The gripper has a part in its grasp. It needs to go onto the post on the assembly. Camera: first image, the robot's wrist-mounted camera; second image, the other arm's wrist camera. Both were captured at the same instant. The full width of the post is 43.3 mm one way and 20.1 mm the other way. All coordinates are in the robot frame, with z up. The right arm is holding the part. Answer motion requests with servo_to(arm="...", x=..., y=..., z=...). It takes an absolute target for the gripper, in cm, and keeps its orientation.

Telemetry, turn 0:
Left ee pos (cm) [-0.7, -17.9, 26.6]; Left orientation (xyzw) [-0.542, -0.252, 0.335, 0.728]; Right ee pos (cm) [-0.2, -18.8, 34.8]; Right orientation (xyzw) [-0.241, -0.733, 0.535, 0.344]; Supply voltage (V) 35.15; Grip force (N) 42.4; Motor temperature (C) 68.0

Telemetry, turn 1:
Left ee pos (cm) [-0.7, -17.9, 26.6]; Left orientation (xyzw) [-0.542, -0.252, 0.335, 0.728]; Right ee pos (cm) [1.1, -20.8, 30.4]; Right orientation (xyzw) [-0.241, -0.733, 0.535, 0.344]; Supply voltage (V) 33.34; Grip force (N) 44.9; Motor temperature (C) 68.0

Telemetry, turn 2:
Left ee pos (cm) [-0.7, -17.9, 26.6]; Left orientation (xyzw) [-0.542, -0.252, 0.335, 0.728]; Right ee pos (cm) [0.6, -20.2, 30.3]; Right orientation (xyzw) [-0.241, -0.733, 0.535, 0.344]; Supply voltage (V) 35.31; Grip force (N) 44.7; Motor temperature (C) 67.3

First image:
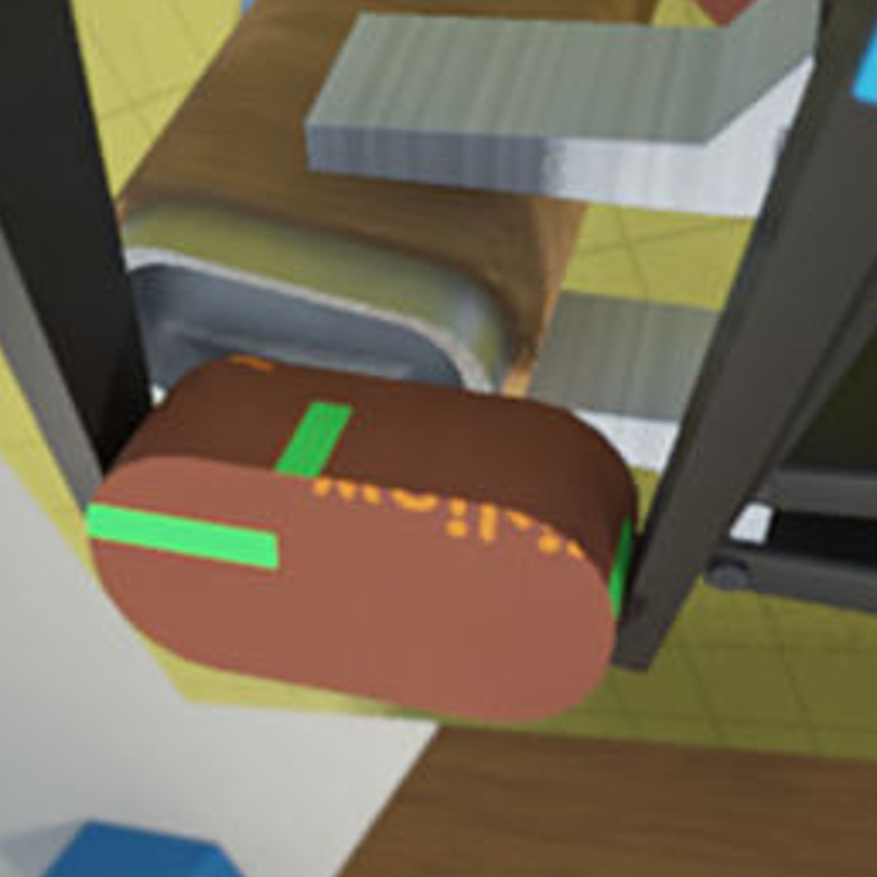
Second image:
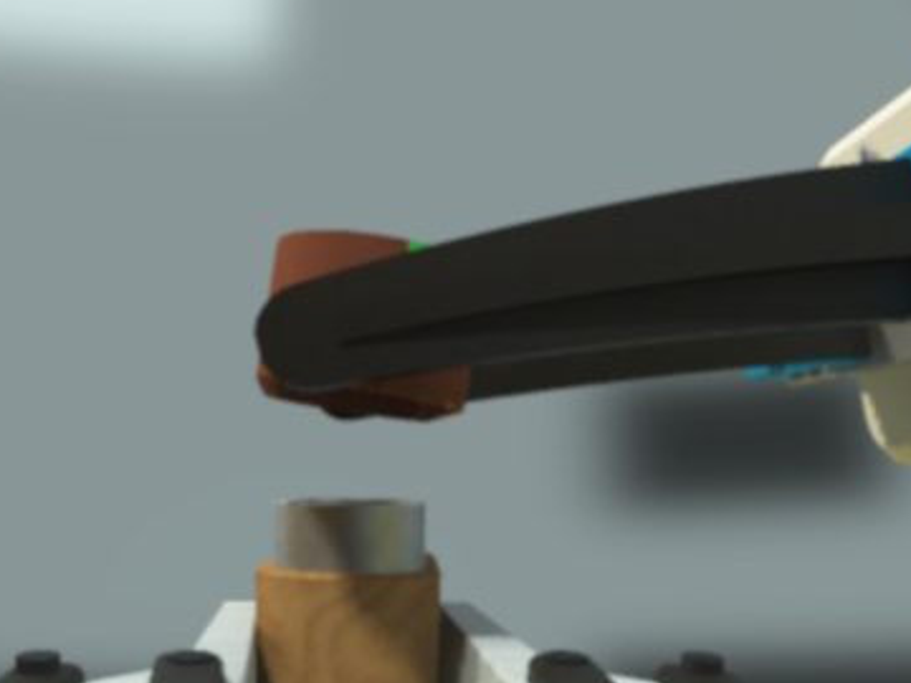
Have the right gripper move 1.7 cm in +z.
servo_to(arm="right", x=0.6, y=-20.2, z=32.0)
